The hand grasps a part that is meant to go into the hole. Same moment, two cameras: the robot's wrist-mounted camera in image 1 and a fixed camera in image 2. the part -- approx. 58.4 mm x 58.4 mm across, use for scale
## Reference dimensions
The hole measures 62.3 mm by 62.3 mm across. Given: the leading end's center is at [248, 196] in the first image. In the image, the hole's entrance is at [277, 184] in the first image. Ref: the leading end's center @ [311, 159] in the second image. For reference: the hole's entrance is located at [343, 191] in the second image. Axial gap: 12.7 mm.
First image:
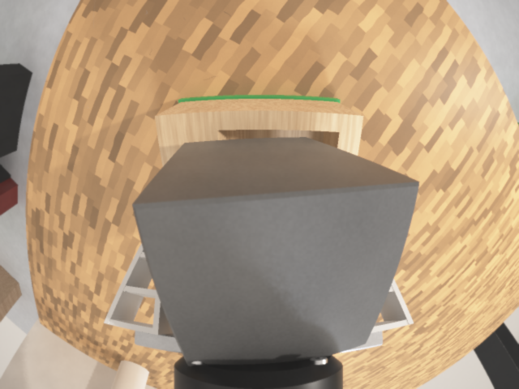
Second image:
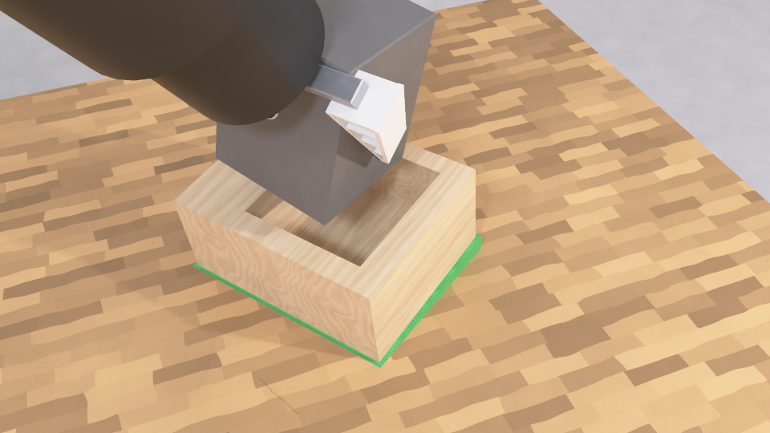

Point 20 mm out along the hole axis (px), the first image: [280, 204]
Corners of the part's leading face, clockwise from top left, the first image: [186, 144], [303, 138], [299, 238], [199, 248]
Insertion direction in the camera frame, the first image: [0.00, -0.51, 0.86]
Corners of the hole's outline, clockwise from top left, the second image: [244, 211], [329, 128], [440, 173], [360, 266]
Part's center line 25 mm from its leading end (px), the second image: [317, 114]
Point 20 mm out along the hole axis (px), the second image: [337, 158]
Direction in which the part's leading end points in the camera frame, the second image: [-0.16, 0.70, 0.70]
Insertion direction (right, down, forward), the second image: [0.08, 0.68, 0.73]
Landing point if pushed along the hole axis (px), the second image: [315, 179]
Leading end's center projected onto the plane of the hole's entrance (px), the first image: [249, 184]
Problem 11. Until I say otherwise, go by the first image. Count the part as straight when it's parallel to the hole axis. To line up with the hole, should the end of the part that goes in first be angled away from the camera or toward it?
toward
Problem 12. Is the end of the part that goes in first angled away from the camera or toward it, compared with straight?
away
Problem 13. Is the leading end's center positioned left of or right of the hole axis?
Left
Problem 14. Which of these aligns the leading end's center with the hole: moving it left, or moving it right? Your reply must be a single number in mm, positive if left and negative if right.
-16
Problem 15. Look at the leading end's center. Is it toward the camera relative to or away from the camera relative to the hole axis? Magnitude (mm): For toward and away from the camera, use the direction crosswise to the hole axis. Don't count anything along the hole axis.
1 mm toward
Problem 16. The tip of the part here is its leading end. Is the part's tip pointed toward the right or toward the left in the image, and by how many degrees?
Toward the left, 11°
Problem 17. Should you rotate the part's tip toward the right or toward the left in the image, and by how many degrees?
Toward the right, 11°
